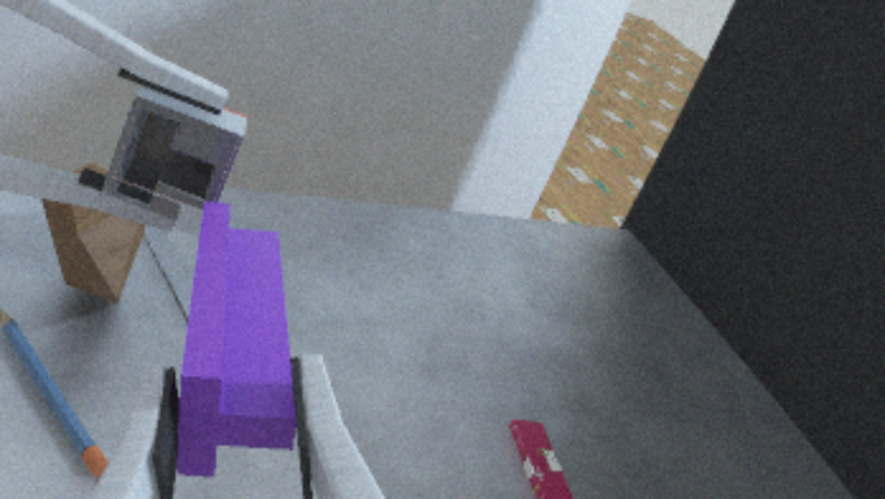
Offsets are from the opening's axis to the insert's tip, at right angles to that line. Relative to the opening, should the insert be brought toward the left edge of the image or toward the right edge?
It should be brought toward the left edge.
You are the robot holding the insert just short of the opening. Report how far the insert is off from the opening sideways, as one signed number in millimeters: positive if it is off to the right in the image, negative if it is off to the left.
+28.0 mm
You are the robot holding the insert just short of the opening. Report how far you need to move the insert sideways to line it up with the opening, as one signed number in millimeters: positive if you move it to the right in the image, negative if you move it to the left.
-28.0 mm
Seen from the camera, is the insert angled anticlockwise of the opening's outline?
Yes
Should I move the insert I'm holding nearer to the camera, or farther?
I should move it nearer.
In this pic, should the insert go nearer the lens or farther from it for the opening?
Nearer
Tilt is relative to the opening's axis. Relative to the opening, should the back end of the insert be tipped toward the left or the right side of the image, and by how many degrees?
Toward the left side, 2 degrees
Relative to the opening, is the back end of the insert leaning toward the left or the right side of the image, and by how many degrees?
Toward the right side, 2 degrees
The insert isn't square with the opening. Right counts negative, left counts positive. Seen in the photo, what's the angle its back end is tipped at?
-2°
